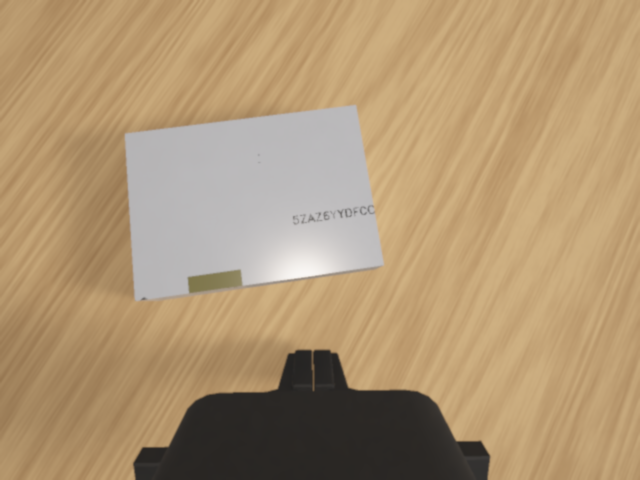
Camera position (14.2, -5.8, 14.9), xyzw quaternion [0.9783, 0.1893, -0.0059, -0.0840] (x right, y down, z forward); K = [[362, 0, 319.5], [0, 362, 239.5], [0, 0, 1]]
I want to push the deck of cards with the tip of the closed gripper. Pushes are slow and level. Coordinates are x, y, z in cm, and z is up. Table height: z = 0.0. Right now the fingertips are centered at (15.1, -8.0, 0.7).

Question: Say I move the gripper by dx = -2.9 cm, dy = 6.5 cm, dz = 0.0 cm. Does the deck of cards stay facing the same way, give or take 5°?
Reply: No

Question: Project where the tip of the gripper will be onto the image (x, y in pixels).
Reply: (308, 183)

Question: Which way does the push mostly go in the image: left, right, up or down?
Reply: up

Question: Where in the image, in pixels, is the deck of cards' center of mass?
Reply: (255, 204)

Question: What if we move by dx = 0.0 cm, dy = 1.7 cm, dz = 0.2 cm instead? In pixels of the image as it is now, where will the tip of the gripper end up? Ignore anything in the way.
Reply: (329, 323)
